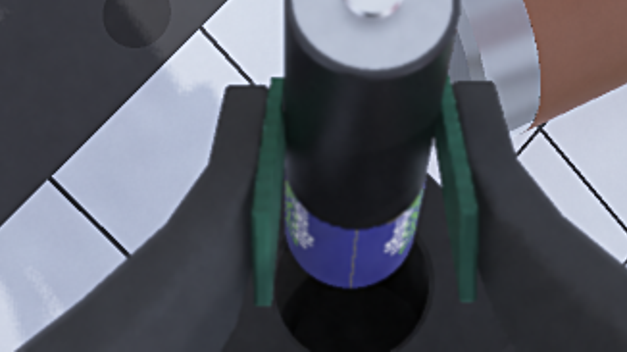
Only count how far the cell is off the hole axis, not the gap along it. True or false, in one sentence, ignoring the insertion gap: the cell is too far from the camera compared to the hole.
True, it is too far from the camera.
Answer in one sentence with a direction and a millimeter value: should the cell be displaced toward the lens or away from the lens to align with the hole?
It should be displaced 5 mm toward the lens.
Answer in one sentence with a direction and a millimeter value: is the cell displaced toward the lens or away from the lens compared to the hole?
It is displaced 5 mm away from the lens.
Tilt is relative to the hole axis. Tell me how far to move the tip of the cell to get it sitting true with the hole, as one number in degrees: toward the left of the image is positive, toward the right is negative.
-4°
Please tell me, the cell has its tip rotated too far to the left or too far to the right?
Too far to the left.
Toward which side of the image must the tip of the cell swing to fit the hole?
Right
